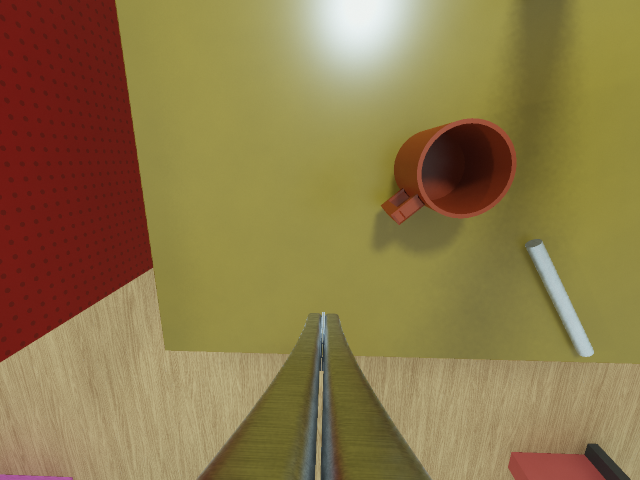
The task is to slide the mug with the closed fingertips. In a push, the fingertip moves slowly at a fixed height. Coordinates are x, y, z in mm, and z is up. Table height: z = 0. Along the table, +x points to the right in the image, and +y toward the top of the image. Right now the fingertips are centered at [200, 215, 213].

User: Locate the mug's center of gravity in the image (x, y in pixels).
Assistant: [437, 172]
